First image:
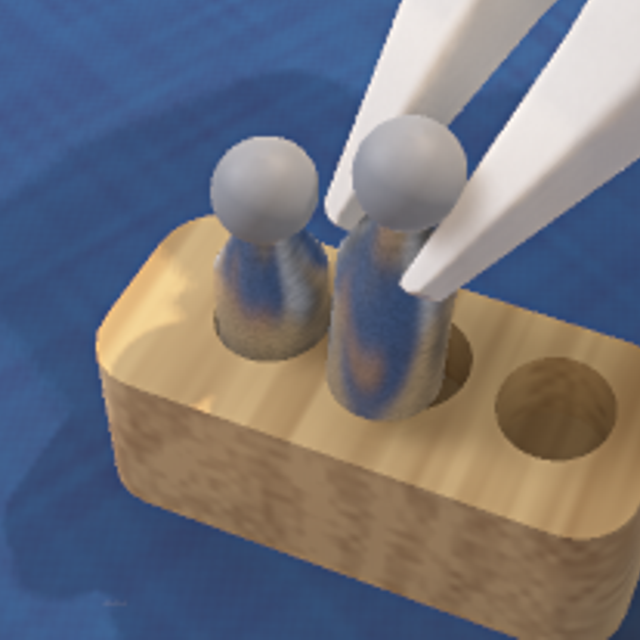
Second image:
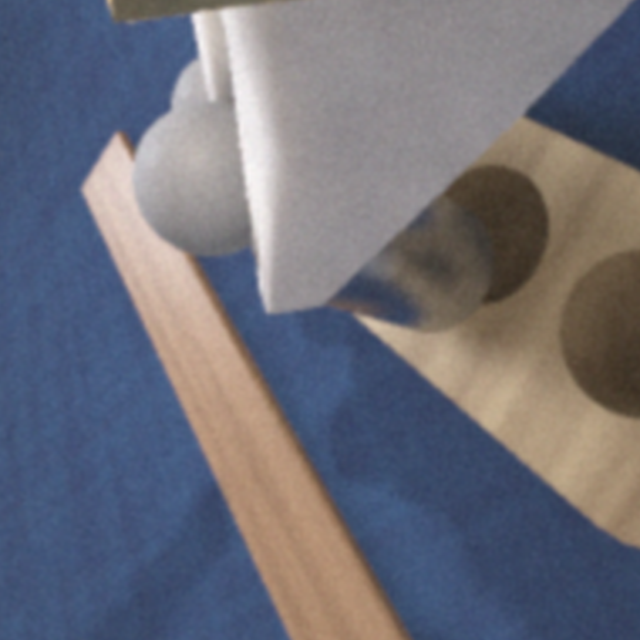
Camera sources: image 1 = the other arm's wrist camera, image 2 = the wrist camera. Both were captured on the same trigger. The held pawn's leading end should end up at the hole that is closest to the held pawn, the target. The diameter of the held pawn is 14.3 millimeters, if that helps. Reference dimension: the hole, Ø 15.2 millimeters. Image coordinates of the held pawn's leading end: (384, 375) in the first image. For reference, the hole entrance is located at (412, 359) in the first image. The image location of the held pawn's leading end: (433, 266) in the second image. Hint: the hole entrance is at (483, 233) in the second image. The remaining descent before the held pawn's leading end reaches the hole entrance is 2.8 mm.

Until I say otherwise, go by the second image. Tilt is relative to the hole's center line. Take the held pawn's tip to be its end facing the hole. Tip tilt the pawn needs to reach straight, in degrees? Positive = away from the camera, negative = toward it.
-5°
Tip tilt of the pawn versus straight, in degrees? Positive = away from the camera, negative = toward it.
+5°
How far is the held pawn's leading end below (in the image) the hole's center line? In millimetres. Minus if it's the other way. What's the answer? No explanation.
5.0
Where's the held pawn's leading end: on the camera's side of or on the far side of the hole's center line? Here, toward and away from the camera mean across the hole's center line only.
Far side
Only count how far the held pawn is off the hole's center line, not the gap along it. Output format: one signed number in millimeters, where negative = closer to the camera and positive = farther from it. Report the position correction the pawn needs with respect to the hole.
-2.5
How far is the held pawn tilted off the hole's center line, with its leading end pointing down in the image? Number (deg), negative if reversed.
3
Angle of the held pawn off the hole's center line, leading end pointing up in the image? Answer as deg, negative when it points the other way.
-3
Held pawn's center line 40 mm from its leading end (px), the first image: (414, 136)
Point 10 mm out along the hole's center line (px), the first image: (412, 307)
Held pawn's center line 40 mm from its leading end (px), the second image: (160, 159)
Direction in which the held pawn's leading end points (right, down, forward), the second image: [0.71, 0.28, 0.64]
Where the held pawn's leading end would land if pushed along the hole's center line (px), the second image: (449, 271)
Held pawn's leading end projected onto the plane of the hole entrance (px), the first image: (384, 390)
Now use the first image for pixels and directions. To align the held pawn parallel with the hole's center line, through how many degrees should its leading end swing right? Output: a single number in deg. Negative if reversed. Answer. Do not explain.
5
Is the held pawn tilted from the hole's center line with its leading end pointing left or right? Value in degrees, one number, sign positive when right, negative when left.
-5
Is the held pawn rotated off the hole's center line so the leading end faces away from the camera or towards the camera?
Towards
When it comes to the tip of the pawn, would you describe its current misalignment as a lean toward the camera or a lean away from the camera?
Toward
